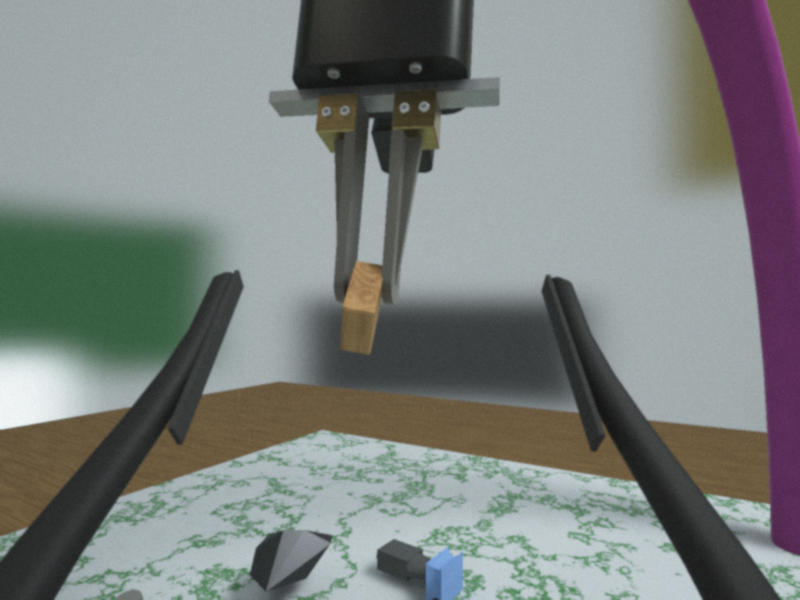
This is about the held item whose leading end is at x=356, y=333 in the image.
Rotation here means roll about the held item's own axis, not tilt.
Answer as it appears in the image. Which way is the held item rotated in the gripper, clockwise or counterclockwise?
clockwise
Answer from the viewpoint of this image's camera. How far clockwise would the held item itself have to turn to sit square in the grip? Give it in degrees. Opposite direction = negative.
-13
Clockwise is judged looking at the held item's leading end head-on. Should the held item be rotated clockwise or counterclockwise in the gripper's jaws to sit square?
counterclockwise
